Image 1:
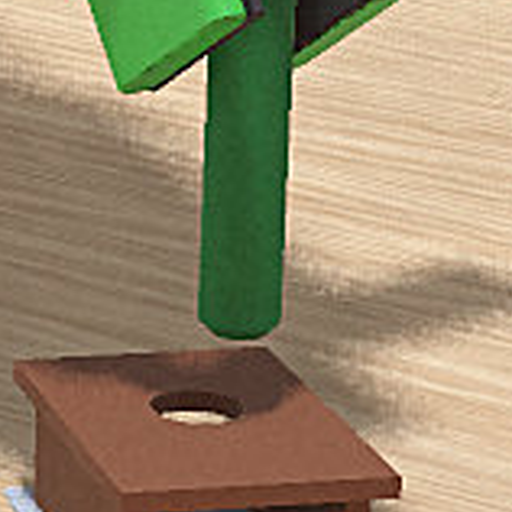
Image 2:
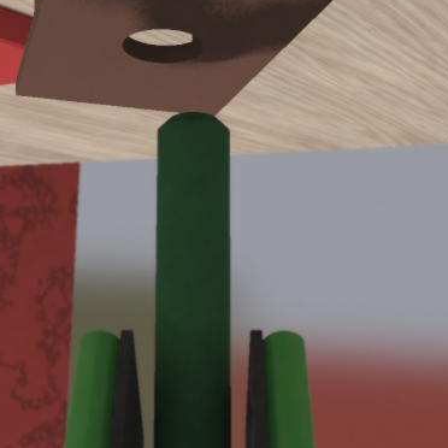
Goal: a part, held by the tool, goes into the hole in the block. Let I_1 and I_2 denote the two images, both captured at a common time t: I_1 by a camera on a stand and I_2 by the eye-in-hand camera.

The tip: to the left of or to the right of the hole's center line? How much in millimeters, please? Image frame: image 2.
right, 4.1 mm

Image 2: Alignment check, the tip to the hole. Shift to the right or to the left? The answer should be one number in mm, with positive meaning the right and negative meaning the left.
-4.1

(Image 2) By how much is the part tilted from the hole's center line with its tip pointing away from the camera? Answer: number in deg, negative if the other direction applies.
0

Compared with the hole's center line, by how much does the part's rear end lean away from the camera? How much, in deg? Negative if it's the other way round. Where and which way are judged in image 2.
0

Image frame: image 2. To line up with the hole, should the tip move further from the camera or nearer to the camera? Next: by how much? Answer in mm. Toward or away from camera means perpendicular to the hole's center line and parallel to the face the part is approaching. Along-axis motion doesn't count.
nearer, 2.0 mm
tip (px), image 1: x=238, y=331
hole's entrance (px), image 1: x=197, y=406
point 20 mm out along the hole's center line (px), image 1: x=203, y=248
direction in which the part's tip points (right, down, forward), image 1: [0.02, 0.97, 0.24]
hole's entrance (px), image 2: x=163, y=47
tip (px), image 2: x=193, y=119
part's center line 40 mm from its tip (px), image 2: x=192, y=421
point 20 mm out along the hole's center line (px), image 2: x=162, y=190
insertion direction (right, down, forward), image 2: [0.00, -0.98, 0.18]
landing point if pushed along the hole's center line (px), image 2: x=193, y=53
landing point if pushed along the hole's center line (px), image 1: x=235, y=406
